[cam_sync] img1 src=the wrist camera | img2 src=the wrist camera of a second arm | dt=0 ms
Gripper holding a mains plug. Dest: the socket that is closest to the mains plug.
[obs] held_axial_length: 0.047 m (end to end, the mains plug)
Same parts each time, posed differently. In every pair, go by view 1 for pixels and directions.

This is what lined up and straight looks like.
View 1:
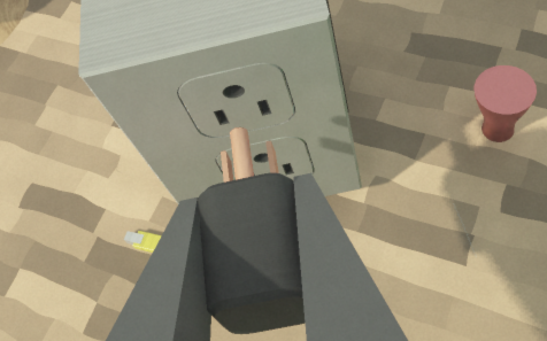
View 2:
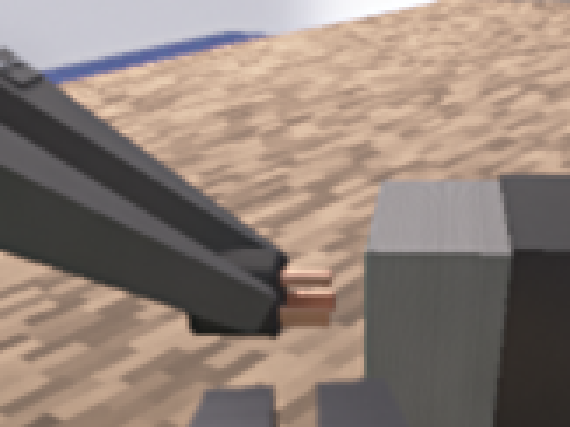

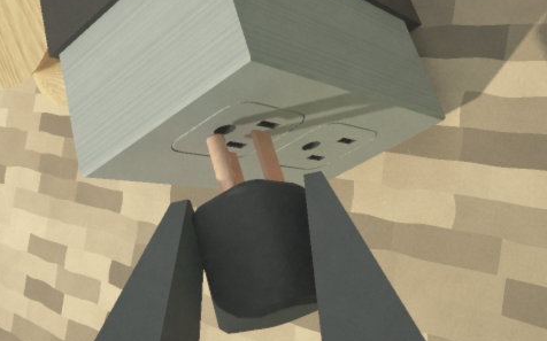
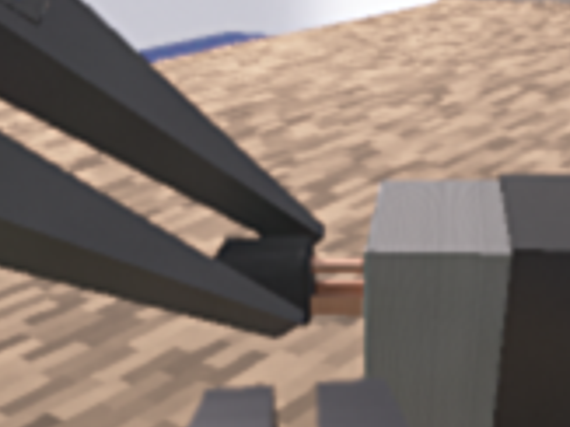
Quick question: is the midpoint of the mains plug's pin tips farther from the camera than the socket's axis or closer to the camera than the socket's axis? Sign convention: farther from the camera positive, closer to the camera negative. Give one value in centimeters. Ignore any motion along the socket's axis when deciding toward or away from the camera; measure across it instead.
-0.34
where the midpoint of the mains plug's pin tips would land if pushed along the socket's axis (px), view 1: (227, 131)
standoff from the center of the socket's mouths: 0.25 cm

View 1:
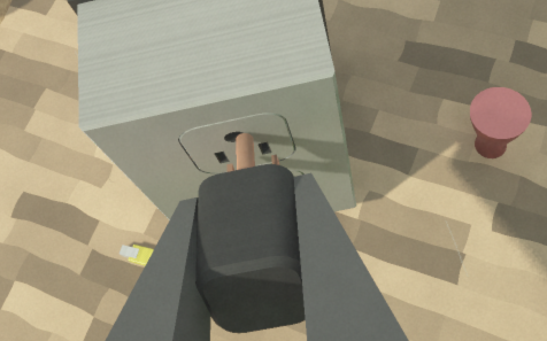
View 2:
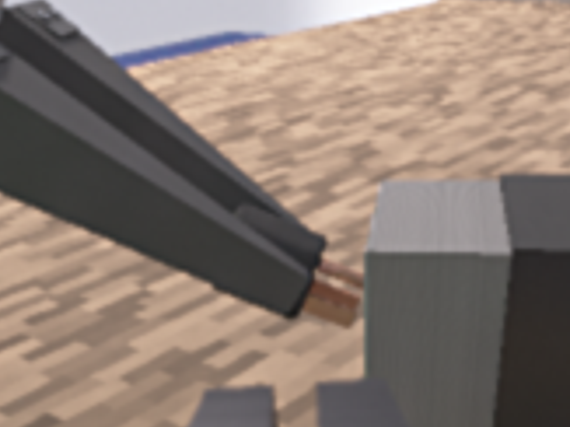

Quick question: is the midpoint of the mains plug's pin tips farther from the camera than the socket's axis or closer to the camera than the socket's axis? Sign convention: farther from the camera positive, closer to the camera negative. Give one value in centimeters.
-0.04
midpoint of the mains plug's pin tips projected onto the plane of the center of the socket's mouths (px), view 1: (248, 143)
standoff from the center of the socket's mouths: 0.30 cm

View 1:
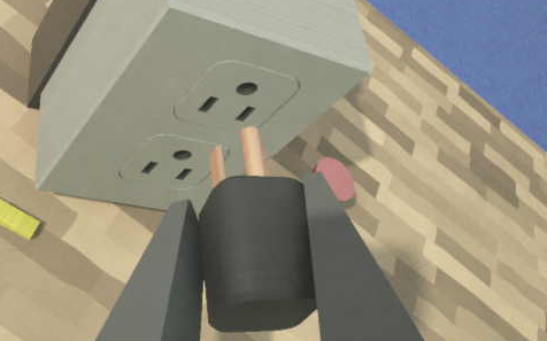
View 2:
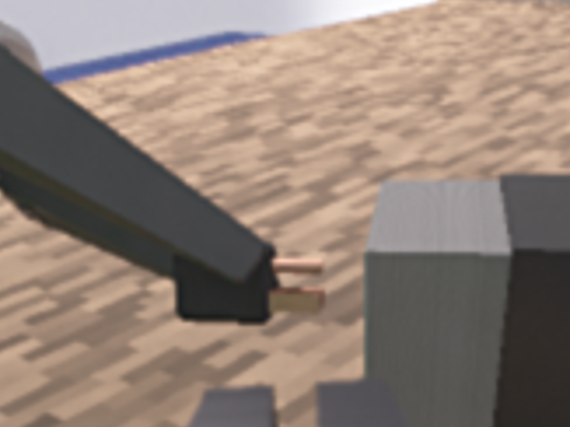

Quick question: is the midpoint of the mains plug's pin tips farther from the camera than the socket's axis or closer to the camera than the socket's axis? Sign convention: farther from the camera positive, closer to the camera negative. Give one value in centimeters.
-0.32
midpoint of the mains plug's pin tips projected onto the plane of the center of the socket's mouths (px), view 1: (236, 93)
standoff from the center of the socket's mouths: 1.63 cm

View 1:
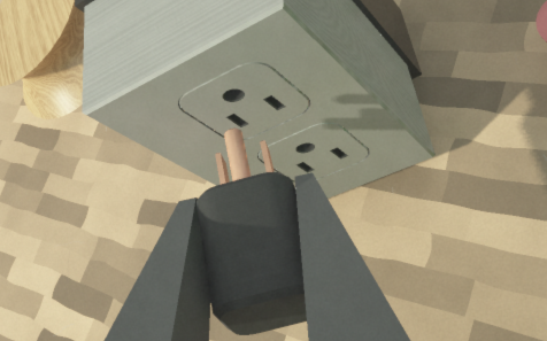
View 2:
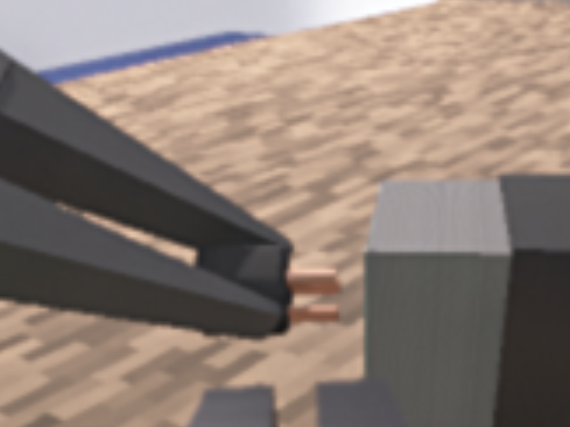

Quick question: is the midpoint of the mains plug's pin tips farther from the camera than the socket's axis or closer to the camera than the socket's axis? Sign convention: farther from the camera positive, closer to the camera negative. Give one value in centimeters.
0.13
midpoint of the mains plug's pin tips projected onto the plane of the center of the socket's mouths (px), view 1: (233, 108)
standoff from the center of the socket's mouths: 1.12 cm
